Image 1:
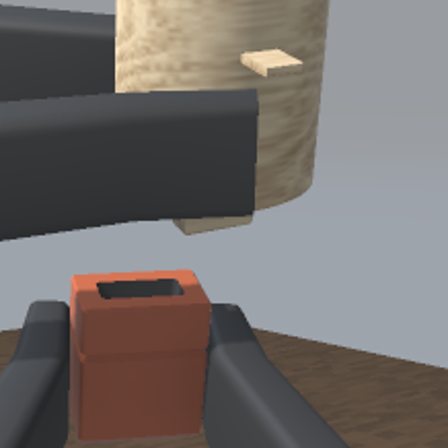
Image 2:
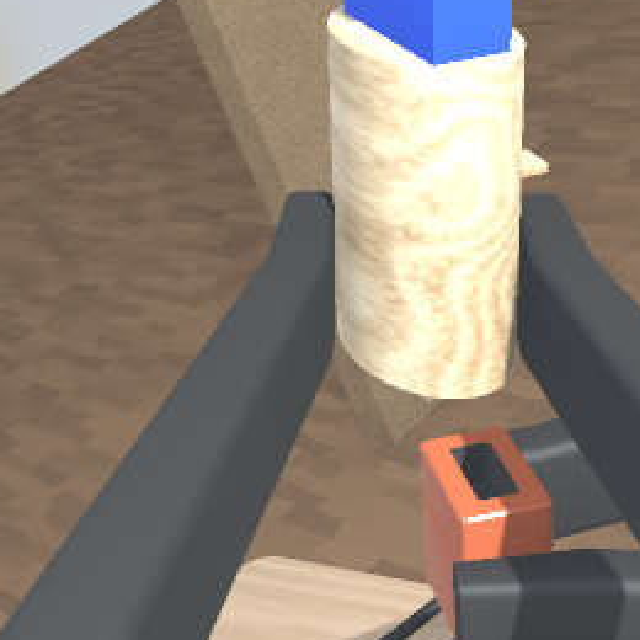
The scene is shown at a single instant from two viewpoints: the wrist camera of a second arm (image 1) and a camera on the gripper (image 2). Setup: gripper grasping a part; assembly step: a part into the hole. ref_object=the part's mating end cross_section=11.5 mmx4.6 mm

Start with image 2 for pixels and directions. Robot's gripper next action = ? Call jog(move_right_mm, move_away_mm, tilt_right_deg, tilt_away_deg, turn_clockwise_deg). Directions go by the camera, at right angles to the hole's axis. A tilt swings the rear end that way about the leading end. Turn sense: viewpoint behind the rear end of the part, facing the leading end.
jog(7.6, -10.0, -2, 2, 12)

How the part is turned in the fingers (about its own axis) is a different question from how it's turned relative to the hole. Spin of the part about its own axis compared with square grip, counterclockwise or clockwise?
counterclockwise
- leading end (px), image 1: (212, 224)
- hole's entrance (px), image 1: (140, 288)
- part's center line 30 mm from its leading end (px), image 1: (222, 28)
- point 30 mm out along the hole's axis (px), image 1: (150, 94)
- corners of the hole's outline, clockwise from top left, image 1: (95, 282), (176, 278), (185, 295), (101, 299)
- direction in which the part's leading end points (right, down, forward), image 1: [0.01, 0.88, 0.48]
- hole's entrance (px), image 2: (484, 470)
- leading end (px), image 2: (424, 379)
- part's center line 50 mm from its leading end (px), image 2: (423, 29)
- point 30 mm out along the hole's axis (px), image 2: (478, 265)
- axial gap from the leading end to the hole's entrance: 8.1 mm
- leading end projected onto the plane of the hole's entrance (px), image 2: (426, 430)
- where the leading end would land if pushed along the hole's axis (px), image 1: (208, 272)

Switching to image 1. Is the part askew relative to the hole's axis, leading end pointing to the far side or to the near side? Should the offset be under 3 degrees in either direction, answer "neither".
neither

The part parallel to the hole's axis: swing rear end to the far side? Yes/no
yes
